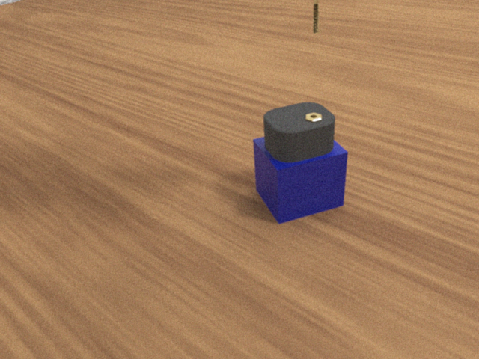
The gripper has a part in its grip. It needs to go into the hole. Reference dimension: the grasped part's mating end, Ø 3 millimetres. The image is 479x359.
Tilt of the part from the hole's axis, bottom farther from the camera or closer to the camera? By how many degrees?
0°
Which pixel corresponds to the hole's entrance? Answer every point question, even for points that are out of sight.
(313, 116)
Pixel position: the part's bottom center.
(315, 32)
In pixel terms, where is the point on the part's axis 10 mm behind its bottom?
(315, 12)
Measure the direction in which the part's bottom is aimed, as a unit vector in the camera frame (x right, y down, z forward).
[0.08, 0.82, 0.57]
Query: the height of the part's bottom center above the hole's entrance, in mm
48.0
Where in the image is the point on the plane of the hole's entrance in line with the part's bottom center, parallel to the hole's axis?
(313, 116)
